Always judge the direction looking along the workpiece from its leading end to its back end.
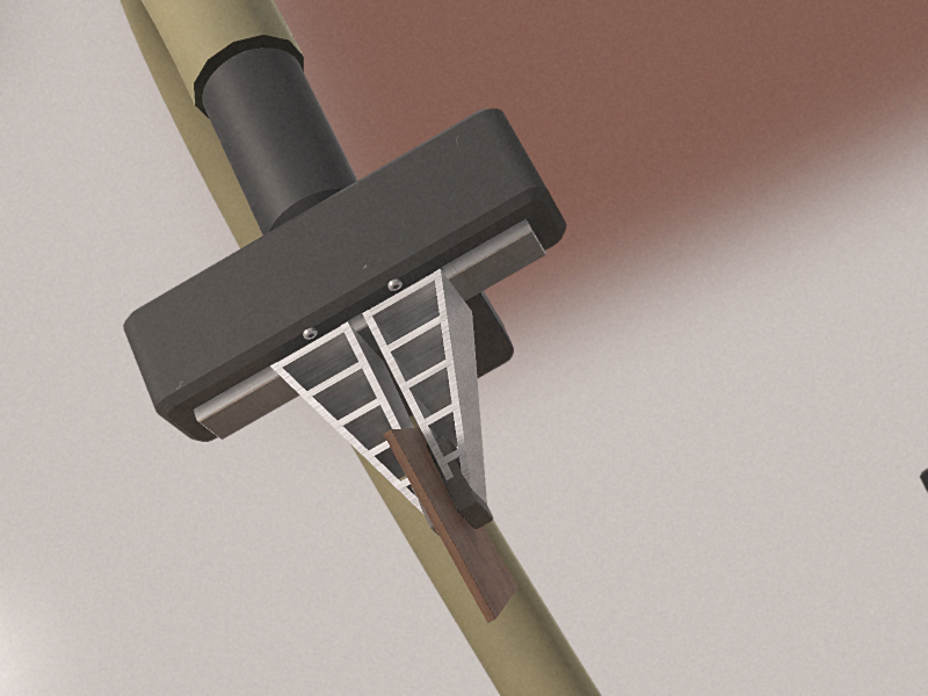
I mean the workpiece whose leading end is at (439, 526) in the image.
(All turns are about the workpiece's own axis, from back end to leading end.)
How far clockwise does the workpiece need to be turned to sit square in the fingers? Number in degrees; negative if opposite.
0
